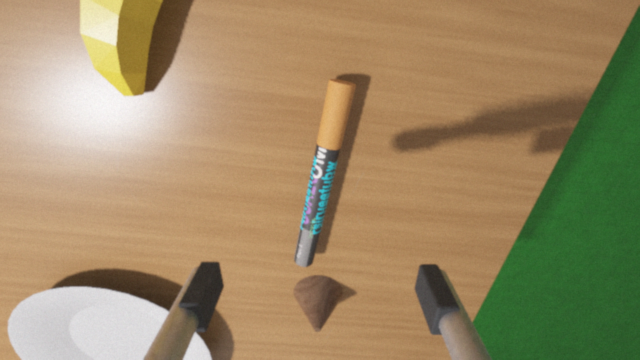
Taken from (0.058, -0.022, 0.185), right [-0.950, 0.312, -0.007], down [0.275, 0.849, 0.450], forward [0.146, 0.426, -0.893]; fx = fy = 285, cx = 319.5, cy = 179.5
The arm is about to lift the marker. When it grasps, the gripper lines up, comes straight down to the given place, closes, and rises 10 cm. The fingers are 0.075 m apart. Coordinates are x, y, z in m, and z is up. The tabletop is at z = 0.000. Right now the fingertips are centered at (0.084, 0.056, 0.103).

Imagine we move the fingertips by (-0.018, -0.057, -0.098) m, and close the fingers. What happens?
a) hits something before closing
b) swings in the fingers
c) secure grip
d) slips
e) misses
c
